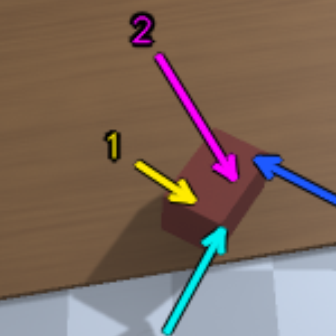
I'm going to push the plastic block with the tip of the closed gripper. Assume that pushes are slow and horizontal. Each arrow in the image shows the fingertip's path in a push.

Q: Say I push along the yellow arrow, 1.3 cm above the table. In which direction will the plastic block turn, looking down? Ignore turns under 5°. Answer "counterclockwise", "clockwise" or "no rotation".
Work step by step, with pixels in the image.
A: The push goes from (138, 164) to (191, 199).
In the image, it goes mostly right.
The center of mass is at (215, 191). Projected to the push's height, it's at (215, 186).
The push's line passes below the center of mass.
Pushing right, below the center of mass, turns it counterclockwise.
Answer: counterclockwise
